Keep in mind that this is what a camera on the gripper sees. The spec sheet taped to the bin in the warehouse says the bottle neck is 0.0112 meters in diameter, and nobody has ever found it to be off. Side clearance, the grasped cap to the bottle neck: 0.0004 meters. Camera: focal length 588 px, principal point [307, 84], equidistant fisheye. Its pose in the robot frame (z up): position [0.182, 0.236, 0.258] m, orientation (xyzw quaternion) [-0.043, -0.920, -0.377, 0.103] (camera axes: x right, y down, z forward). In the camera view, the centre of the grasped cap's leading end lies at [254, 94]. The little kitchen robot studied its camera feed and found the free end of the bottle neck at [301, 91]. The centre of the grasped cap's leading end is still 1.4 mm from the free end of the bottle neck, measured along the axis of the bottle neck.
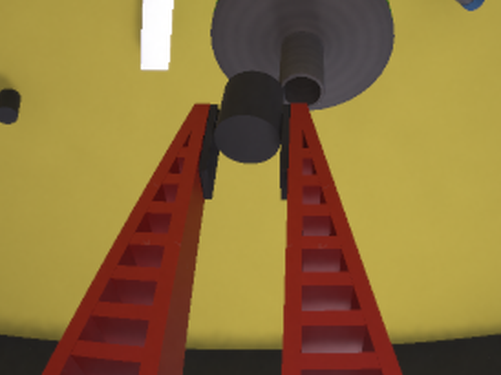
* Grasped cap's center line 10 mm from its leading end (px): [249, 122]
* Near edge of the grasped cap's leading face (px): [255, 70]
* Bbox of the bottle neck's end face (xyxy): [278, 73, 325, 109]
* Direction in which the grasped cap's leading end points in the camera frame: [0.04, -0.61, 0.79]
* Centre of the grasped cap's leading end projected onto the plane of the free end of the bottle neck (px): [254, 90]

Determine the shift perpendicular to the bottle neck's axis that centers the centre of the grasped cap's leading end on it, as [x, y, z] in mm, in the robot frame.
[-10.9, 0.4, 2.5]

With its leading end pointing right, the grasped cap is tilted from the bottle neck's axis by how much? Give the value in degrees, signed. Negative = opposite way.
2
